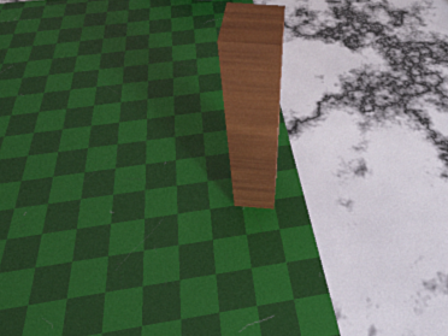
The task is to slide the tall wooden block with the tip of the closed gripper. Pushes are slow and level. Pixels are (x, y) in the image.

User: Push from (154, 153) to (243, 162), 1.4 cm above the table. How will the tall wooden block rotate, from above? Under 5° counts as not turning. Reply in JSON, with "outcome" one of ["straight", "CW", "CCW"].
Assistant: {"outcome": "CW"}
